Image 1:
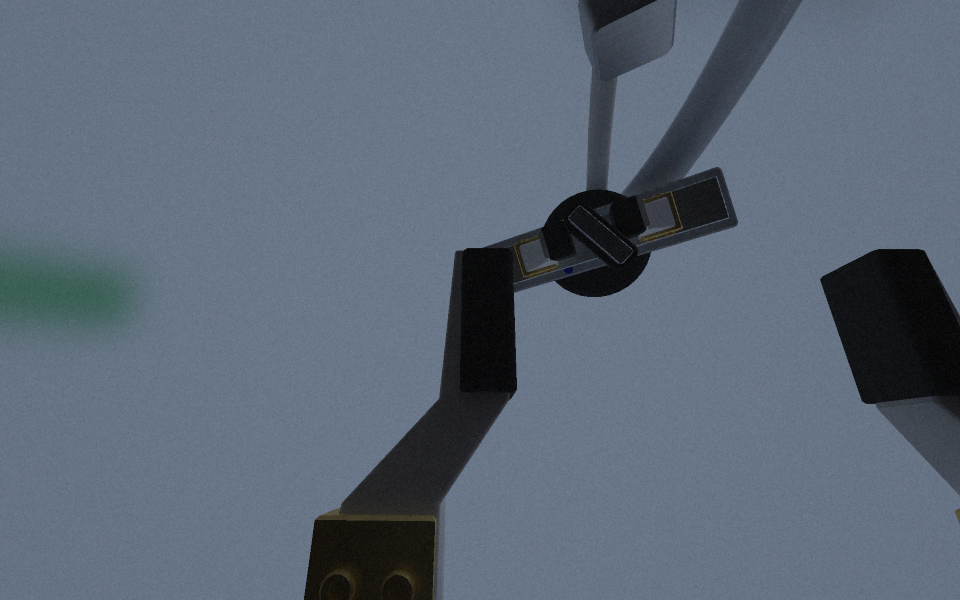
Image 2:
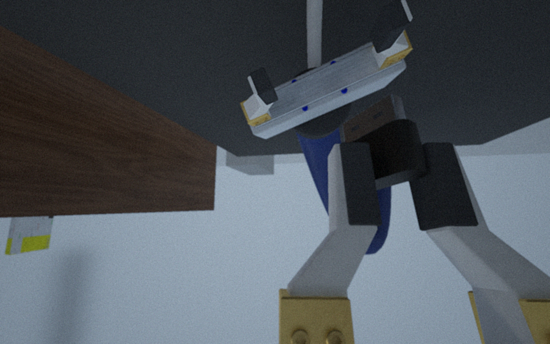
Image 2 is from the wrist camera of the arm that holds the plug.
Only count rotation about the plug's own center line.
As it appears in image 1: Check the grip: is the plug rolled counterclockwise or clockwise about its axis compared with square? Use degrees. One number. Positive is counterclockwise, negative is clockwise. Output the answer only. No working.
31
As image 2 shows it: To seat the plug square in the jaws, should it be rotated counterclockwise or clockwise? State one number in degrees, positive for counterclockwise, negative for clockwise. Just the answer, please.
31
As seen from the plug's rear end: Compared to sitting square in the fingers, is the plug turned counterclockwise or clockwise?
Clockwise
